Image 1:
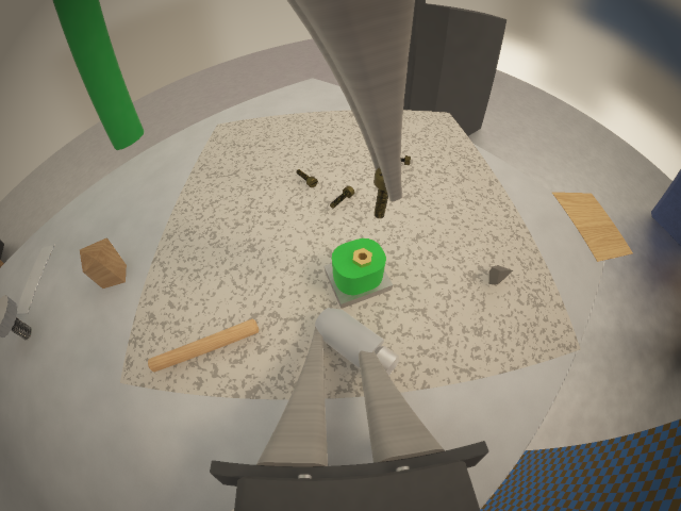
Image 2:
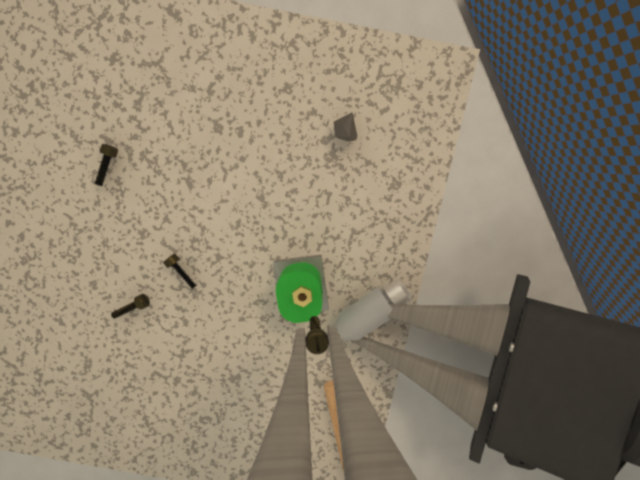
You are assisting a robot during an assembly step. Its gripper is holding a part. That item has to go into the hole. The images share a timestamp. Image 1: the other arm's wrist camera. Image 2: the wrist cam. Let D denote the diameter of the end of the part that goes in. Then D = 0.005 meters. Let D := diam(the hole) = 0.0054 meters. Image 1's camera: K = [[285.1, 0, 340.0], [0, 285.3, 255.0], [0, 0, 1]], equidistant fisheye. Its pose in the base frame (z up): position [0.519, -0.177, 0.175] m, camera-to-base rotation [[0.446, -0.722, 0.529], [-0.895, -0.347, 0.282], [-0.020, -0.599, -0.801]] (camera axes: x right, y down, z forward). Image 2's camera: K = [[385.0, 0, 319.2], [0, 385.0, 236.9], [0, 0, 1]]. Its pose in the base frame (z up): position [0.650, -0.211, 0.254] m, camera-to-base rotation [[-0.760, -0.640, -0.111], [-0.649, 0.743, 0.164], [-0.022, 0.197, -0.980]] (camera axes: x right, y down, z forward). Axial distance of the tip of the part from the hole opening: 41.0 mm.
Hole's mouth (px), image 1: [362, 256]
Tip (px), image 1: [379, 215]
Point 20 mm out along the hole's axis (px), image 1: [364, 233]
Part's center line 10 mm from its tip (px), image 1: [382, 199]
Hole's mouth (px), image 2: [302, 297]
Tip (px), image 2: [314, 320]
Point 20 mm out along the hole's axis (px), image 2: [299, 310]
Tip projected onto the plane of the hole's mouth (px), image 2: [316, 291]
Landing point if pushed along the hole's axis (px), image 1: [372, 266]
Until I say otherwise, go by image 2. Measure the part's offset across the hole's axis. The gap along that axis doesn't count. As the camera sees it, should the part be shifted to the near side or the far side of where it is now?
the far side
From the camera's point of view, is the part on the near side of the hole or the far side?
The near side.
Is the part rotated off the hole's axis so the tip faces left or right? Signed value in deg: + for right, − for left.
-4.6
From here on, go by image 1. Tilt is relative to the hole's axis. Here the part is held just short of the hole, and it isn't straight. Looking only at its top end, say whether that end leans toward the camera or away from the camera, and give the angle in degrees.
Toward the camera, 4.0°
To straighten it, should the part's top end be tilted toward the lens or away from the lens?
Away from the lens, 4.0 degrees.
